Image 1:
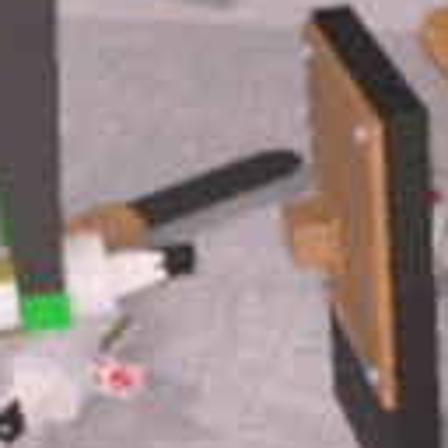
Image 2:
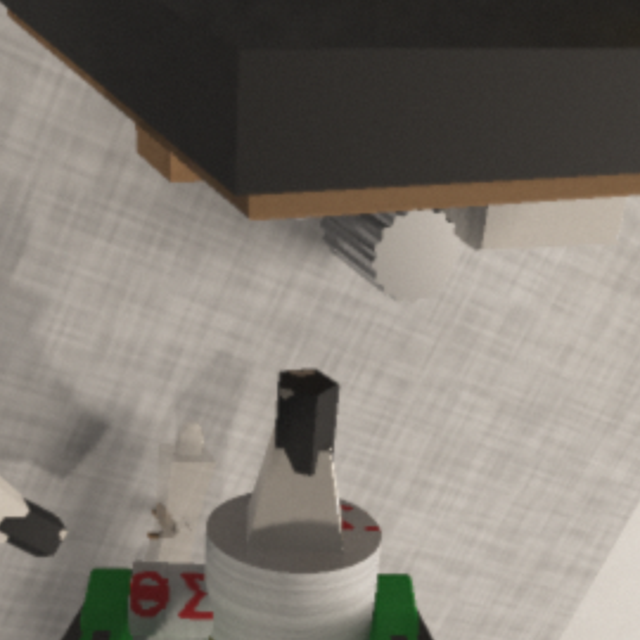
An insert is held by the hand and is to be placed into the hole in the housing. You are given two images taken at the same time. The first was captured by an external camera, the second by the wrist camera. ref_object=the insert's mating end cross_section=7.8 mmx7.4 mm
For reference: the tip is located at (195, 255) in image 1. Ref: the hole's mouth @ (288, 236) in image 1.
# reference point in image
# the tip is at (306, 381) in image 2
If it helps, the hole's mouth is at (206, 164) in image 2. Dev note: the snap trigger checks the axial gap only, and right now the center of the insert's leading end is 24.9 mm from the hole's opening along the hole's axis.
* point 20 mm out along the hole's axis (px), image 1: (207, 248)
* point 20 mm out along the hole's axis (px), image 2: (205, 335)
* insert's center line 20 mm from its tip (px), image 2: (295, 519)
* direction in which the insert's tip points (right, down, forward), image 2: [0.12, -0.82, -0.56]
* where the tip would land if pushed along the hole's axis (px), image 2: (316, 174)
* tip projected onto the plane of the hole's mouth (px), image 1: (299, 240)
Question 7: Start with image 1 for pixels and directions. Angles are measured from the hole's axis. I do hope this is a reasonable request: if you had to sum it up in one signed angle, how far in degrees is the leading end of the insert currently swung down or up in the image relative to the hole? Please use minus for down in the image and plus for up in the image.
+2°
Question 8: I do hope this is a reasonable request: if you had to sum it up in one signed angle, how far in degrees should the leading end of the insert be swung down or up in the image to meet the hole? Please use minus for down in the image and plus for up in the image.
-2°
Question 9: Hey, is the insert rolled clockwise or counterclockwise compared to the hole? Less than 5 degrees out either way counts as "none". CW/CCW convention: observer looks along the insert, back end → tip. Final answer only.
counterclockwise
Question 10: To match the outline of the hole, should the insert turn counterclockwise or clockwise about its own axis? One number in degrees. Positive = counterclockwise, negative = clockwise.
-23
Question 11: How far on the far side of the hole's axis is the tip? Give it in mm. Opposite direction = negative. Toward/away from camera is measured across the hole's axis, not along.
-12.1
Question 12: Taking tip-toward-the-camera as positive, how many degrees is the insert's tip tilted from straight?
2 degrees
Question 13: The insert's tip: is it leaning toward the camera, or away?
toward
